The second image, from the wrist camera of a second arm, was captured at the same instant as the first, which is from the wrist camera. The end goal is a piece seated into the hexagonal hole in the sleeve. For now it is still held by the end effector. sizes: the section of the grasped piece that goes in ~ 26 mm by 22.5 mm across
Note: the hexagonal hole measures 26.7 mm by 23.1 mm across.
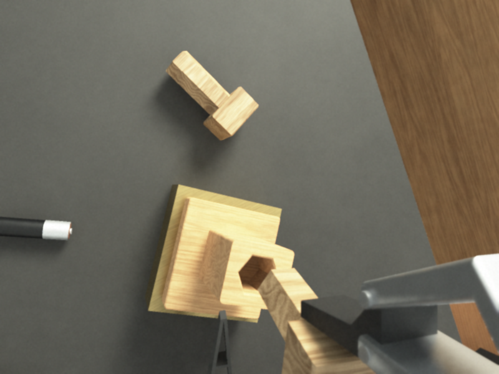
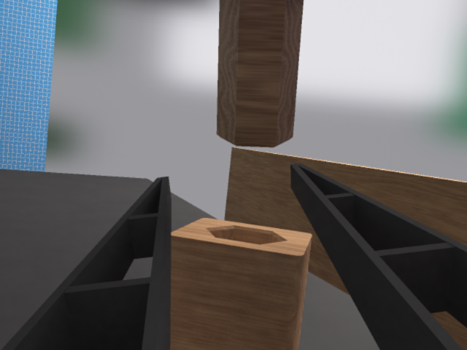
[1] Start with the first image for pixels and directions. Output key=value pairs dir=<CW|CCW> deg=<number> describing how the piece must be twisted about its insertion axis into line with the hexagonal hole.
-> dir=CW deg=13.4

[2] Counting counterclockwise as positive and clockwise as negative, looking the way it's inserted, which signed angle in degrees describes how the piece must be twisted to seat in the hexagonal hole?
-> -13.4°

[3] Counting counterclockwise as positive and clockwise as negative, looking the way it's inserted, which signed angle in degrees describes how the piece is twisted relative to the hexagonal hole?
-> 13.4°

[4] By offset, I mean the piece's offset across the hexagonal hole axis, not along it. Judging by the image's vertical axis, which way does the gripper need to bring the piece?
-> Down

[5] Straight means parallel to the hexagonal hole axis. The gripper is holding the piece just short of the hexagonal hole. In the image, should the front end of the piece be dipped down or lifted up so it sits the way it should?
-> down

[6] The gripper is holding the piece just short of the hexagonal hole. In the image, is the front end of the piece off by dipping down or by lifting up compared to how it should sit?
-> up

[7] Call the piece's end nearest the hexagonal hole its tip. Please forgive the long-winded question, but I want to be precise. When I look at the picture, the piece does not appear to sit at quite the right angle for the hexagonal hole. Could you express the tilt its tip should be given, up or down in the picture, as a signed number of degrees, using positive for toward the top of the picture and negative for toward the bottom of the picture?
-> -15.2°

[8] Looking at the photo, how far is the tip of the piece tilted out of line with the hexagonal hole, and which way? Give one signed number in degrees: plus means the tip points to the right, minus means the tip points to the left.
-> 3.8°
